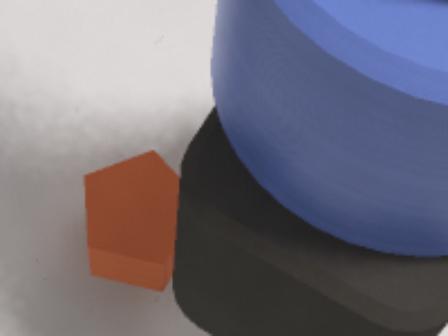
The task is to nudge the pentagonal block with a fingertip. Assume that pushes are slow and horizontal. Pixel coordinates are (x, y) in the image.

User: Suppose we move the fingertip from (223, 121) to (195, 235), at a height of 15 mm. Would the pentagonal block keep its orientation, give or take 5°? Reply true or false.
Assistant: false
